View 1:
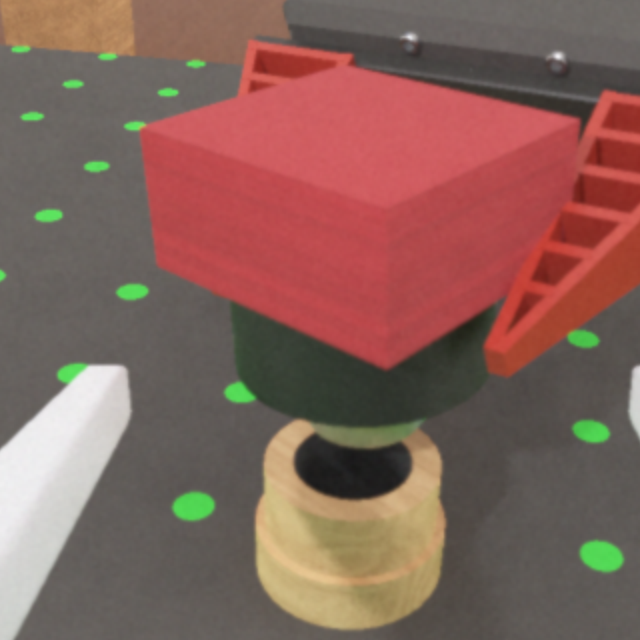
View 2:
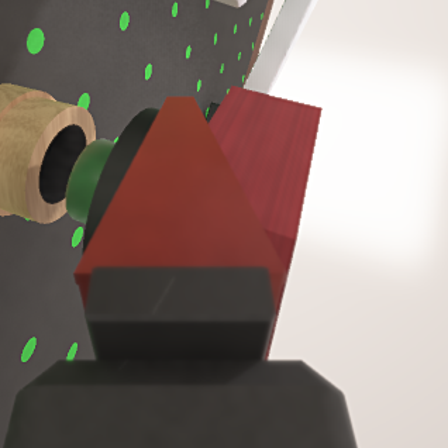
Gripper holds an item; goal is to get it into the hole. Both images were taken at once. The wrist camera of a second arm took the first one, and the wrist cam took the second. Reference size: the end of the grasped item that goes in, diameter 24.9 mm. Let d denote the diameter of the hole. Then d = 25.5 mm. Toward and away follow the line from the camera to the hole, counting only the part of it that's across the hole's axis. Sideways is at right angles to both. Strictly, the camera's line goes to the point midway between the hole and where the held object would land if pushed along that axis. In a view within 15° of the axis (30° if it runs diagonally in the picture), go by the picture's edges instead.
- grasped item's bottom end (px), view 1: (365, 414)
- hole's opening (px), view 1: (353, 460)
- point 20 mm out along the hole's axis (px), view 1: (356, 382)
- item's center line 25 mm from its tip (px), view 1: (363, 308)
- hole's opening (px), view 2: (64, 163)
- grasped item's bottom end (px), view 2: (87, 177)
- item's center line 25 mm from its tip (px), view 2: (162, 203)
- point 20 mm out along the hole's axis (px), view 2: (119, 179)
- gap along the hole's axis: 10.6 mm
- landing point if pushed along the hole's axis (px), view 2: (58, 168)
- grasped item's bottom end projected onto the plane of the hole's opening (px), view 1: (363, 454)
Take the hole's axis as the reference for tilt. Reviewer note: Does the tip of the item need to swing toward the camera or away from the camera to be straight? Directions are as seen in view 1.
The tip needs to swing 1.7° away from the camera.
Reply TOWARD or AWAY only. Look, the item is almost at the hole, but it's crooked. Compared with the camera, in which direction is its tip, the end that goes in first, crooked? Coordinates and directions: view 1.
TOWARD
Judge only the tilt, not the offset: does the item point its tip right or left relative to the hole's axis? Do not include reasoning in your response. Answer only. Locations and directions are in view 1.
right
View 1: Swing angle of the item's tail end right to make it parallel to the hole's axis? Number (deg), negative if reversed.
3.0
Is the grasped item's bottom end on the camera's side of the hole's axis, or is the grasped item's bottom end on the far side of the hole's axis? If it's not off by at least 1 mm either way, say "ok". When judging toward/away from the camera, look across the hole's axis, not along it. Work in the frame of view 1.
far side
